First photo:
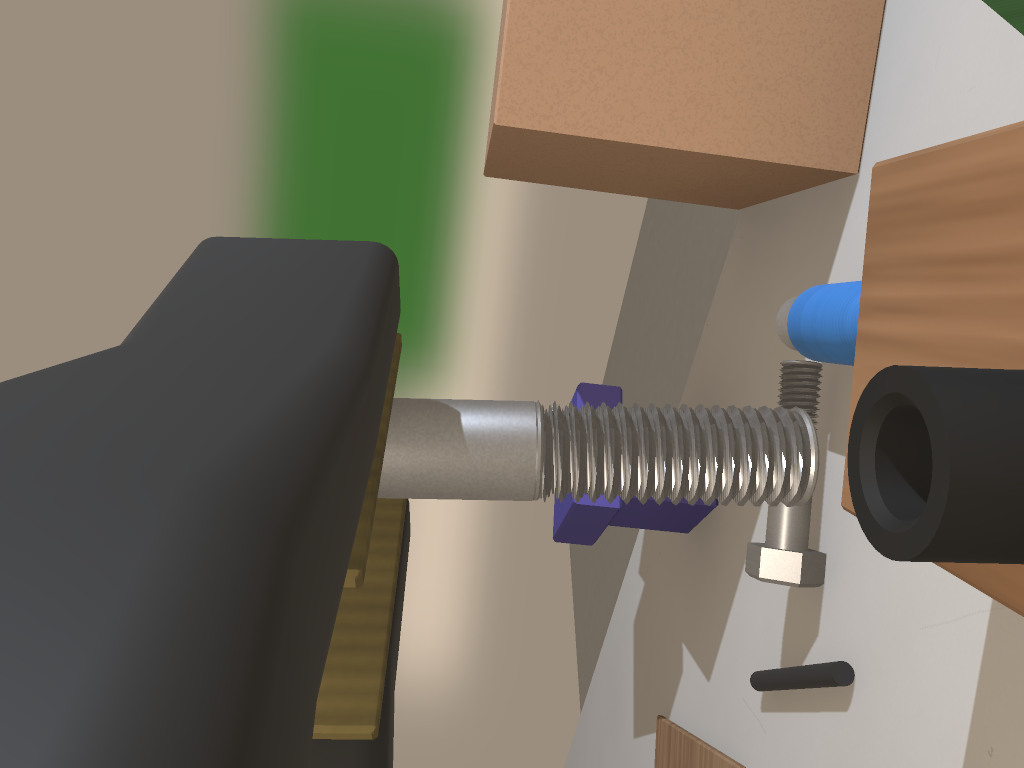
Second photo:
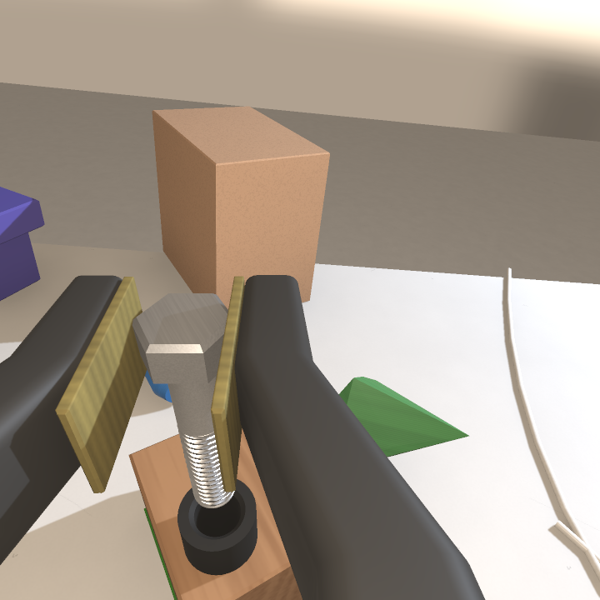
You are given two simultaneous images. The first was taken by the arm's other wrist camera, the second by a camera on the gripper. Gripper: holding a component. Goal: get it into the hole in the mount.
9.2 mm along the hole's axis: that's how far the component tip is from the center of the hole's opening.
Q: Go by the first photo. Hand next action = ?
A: It's lined up and straight, so guide it straight in.
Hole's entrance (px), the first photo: (892, 462)
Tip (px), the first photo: (800, 456)
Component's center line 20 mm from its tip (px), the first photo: (598, 452)
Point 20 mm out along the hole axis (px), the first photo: (694, 456)
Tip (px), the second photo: (214, 489)
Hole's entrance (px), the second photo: (217, 511)
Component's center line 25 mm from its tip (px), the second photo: (202, 421)
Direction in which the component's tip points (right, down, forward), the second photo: [-0.01, 0.80, 0.60]
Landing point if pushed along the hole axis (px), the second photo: (217, 509)
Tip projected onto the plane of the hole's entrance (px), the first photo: (891, 459)
